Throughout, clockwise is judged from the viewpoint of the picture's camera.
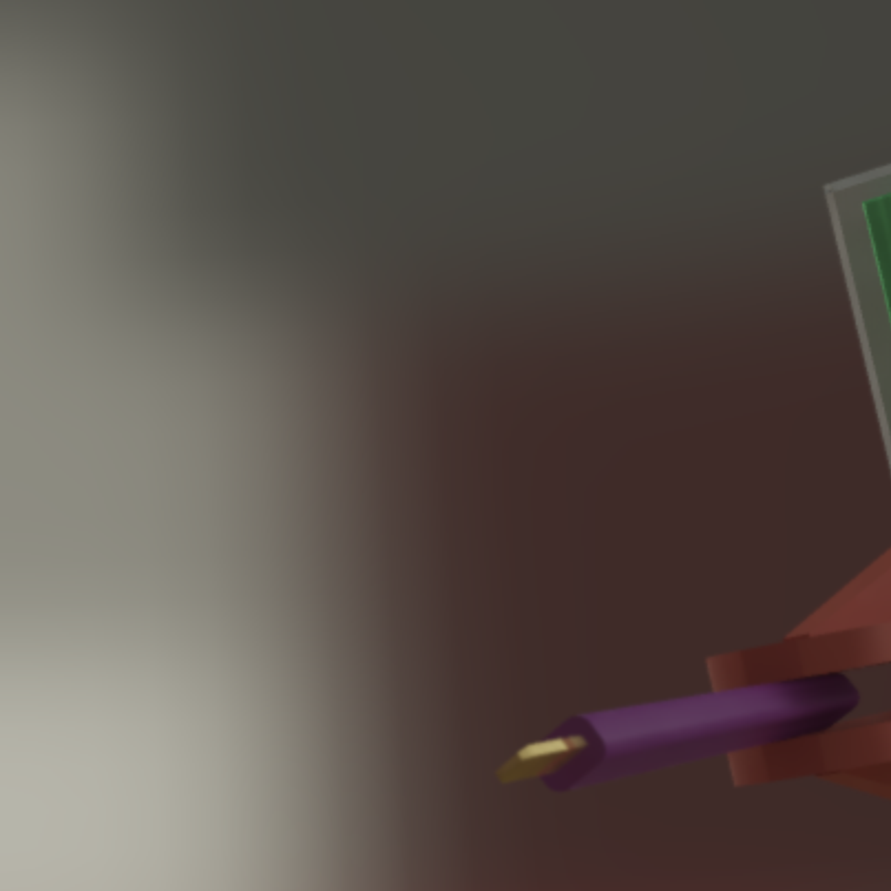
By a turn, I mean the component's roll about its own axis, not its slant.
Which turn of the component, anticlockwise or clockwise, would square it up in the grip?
Clockwise
